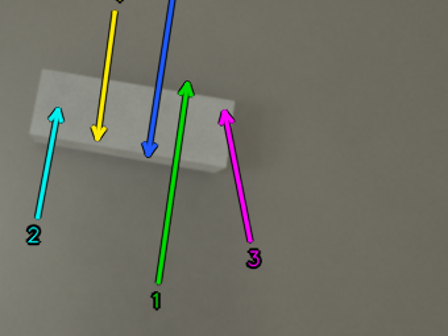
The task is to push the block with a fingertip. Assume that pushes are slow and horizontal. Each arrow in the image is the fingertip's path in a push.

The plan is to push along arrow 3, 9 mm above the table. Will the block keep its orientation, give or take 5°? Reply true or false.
false
